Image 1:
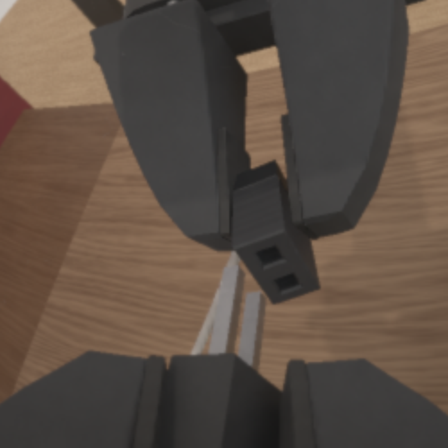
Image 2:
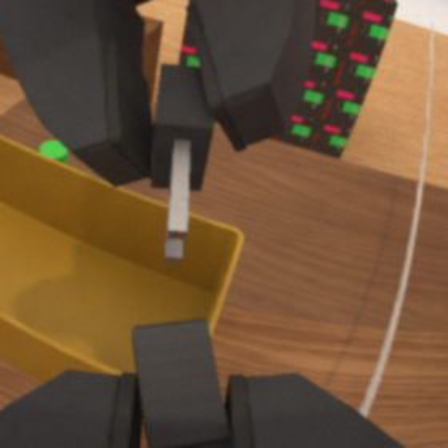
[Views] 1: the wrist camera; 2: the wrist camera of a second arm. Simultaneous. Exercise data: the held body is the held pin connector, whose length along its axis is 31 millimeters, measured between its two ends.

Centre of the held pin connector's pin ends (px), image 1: [246, 283]
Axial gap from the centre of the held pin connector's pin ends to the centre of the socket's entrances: 10.3 mm
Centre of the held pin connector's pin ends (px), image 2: [175, 248]
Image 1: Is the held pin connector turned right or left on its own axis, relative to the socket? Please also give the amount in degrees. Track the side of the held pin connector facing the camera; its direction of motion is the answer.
Right, 1 degree
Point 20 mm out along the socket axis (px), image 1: [287, 359]
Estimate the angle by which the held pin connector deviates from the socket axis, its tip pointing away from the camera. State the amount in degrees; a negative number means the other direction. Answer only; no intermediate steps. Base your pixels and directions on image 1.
-12
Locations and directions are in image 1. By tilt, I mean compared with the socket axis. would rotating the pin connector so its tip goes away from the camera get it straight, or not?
yes
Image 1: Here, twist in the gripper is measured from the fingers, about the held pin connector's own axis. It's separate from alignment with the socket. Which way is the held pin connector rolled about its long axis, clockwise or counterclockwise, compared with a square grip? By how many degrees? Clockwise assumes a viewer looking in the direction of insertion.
Counterclockwise, 27 degrees
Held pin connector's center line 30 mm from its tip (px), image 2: [182, 102]
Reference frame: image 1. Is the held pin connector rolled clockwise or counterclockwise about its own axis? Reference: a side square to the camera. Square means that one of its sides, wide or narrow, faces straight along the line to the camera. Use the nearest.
Counterclockwise
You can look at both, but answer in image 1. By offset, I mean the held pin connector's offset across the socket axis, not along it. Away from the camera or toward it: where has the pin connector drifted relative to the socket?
Toward it
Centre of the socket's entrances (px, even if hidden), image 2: [165, 330]
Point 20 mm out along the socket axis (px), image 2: [148, 213]
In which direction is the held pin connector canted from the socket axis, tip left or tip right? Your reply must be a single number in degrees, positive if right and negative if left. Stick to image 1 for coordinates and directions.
+8
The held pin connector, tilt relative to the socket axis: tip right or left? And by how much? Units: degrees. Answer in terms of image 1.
Right, 8 degrees
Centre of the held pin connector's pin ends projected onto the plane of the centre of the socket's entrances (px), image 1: [245, 241]
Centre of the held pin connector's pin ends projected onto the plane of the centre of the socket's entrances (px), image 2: [186, 319]
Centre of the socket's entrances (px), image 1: [278, 271]
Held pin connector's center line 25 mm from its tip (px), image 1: [223, 436]
